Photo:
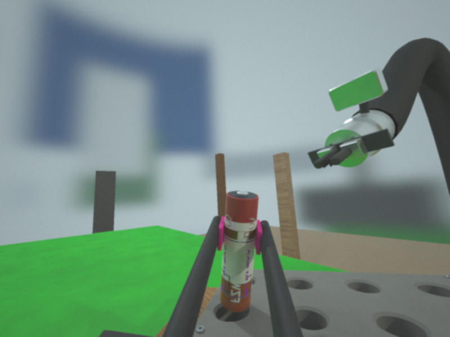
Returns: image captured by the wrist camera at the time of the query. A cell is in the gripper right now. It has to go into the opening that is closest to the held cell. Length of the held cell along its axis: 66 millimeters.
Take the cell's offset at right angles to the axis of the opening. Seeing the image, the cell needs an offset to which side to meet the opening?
The left
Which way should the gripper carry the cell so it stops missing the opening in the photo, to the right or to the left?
It should carry it to the left.
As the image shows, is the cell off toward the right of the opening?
Yes
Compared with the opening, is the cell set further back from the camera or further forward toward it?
Further back
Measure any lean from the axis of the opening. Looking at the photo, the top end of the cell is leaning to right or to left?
right
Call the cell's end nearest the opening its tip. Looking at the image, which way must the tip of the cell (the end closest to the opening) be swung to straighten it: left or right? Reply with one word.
right
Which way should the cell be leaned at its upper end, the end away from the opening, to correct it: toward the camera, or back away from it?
Back away from it
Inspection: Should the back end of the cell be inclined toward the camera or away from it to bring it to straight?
The back end should be inclined 16° away from the camera.
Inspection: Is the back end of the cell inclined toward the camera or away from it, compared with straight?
The back end is inclined 16° toward the camera.
